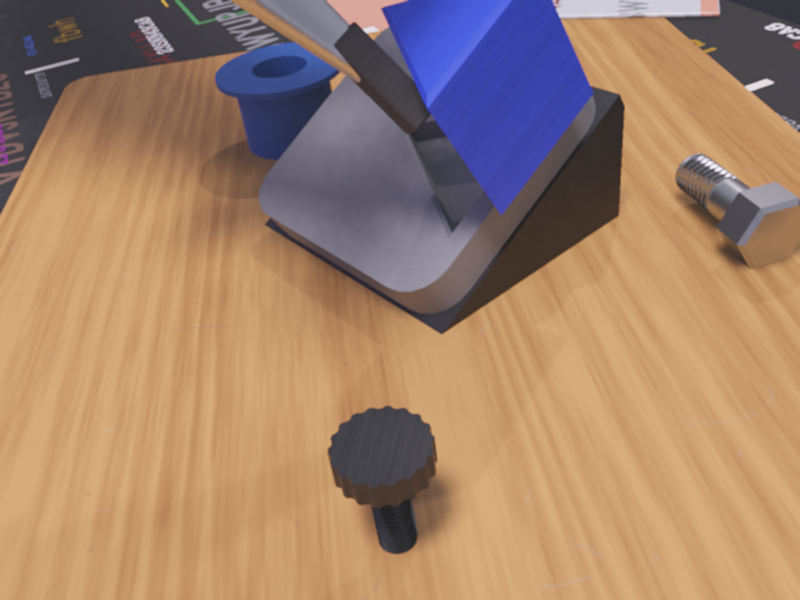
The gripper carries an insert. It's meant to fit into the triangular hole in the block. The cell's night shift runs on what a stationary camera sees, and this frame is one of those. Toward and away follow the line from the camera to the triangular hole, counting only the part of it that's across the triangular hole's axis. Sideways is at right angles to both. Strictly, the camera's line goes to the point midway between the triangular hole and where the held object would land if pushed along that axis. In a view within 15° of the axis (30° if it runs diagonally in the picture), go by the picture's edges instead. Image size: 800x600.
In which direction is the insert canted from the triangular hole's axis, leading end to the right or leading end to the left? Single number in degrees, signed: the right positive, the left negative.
0
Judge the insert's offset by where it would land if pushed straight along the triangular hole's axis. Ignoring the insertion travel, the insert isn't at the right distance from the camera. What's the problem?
It's too close to the camera.
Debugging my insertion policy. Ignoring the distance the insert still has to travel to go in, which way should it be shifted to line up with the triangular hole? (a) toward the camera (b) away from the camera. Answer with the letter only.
b
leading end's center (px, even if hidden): [516, 143]
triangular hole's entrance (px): [466, 149]
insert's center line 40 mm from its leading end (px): [449, 32]
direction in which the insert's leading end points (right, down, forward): [0.46, 0.46, 0.76]
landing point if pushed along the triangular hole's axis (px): [519, 149]
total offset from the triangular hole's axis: 15.7 mm
